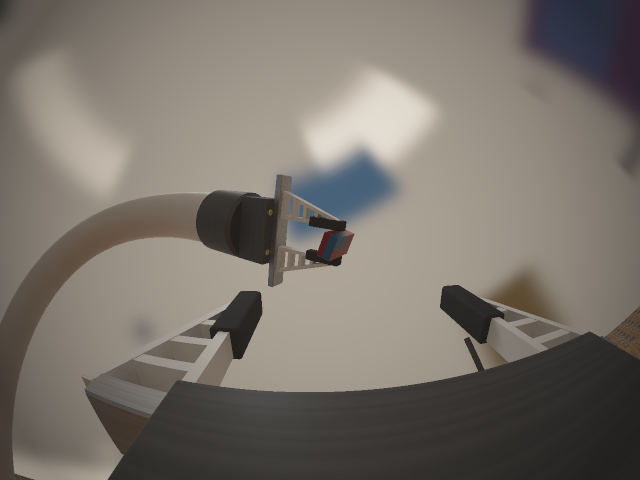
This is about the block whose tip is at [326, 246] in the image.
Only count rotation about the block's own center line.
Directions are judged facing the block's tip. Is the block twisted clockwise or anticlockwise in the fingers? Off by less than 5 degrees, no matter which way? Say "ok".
Clockwise

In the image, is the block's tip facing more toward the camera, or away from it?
Toward

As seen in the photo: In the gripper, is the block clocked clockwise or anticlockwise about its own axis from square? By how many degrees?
15 degrees clockwise

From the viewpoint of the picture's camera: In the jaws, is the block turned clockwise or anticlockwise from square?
Clockwise
